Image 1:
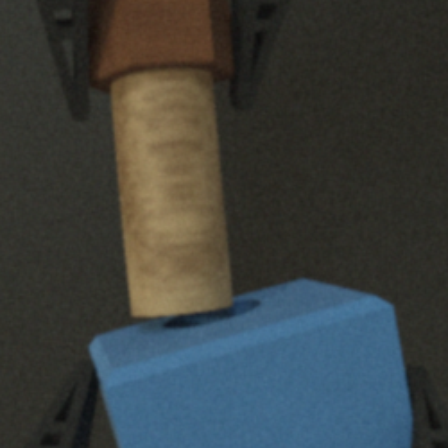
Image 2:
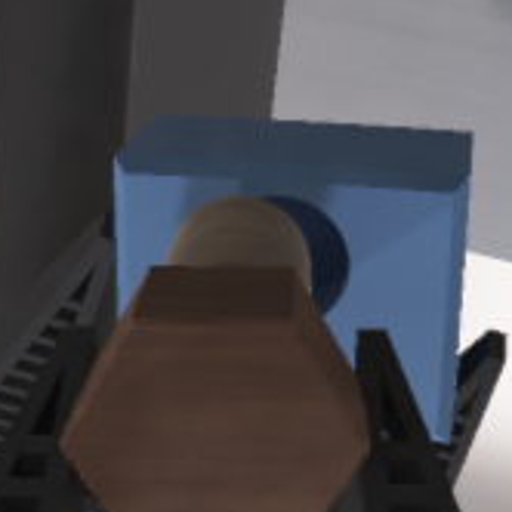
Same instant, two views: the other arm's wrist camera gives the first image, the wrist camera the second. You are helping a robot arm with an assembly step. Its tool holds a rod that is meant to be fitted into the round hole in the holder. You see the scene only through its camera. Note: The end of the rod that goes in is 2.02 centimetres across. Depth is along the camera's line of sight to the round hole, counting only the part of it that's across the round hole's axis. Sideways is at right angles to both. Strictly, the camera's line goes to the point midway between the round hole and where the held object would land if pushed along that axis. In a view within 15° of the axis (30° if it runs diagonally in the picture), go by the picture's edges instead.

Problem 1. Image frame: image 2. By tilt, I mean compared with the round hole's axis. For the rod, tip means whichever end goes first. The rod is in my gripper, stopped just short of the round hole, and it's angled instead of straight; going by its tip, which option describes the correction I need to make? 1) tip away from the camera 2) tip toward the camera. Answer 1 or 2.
2

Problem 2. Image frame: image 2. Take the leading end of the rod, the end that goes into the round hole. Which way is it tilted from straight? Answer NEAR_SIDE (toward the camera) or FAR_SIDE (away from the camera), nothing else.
FAR_SIDE

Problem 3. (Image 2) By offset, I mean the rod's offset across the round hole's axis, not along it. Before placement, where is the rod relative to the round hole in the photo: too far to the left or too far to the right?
It's too far to the left.

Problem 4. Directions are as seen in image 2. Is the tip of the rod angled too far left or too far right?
Too far left

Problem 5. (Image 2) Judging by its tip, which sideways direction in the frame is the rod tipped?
Left
